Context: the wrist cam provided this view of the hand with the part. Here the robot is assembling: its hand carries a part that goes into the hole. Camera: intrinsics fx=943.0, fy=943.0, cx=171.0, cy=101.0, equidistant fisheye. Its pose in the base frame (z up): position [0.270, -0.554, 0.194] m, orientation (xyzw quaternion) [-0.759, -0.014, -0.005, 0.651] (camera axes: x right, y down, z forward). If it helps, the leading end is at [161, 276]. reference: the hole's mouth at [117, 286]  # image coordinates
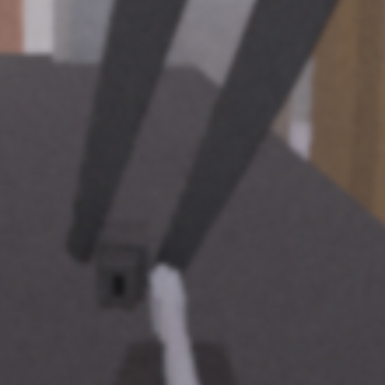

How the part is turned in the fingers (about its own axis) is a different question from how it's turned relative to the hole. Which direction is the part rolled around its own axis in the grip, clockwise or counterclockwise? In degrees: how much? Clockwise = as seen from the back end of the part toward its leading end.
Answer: Unclear from this view: somewhere between 25° clockwise and 15° counterclockwise. A closer look or another angle would help.
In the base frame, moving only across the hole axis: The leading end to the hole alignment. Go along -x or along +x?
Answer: -x
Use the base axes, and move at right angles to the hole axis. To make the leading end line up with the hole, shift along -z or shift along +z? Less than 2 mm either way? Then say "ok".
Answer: -z
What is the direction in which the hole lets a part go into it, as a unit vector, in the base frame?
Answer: [0.00, 1.00, -0.06]
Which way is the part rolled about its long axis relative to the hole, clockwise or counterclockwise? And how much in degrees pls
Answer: Can't tell exactly from this view: somewhere between 23° clockwise and 16° counterclockwise. A closer look or another angle would help.
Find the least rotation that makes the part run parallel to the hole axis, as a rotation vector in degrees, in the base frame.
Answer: [0, 0, -4]
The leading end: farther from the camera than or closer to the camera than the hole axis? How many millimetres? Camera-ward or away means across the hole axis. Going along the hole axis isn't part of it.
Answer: 3.9 mm closer
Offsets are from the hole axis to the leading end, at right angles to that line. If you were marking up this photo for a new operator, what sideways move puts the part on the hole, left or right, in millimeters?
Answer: Left, 8.8 mm
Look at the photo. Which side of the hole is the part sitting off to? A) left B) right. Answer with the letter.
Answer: B
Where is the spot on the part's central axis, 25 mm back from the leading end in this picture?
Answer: [168, 313]
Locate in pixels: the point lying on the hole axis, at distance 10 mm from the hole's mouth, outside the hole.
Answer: [114, 300]
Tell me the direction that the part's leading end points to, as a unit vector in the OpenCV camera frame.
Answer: [-0.06, -0.09, 0.99]
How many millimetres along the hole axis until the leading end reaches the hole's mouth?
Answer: Unclear at this size: about 0 to 18 mm. A closer look would settle it.
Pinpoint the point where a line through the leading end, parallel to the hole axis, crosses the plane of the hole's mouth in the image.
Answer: [161, 275]
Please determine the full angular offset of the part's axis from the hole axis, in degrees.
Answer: 4
